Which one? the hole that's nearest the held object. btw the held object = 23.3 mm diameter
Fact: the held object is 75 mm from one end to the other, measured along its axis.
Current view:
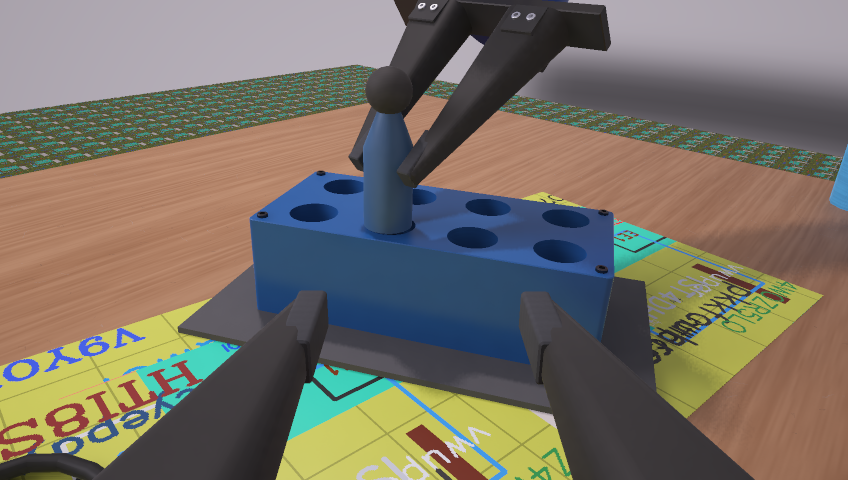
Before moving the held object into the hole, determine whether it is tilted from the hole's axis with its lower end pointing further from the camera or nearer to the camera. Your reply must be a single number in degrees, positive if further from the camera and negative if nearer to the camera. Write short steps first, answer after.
If it were straight, the held object would be seen about 66° from end-on
It's seen about 66° from end-on
Its top leans 66 - 66 = 0°
Final answer: 0
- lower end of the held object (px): (387, 224)
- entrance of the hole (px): (390, 224)
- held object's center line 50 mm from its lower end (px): (388, 123)
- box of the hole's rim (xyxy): [365, 214, 415, 234]
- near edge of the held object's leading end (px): (387, 234)
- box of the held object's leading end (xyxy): [364, 215, 410, 234]
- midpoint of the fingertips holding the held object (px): (380, 172)
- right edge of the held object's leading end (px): (410, 225)
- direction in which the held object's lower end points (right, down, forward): [-0.03, 0.90, 0.43]
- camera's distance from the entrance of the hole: 29.5 cm
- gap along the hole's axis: 1.0 mm
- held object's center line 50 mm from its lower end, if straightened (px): (389, 123)
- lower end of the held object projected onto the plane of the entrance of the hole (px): (387, 226)
